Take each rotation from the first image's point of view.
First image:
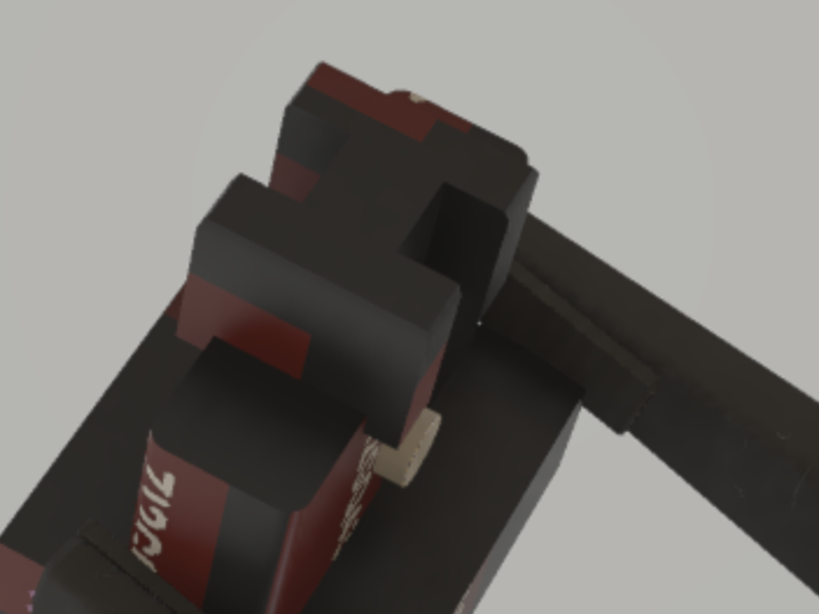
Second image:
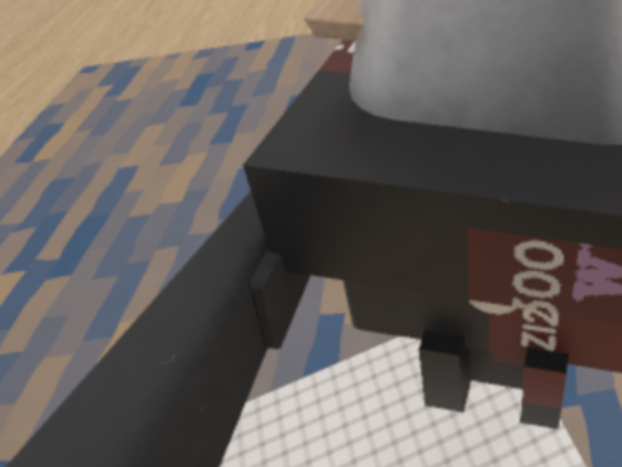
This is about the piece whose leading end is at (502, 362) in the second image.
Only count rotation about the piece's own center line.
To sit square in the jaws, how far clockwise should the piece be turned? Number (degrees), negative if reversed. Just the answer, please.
9

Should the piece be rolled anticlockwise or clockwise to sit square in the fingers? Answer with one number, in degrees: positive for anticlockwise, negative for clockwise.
-9

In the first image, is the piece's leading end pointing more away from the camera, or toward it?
toward
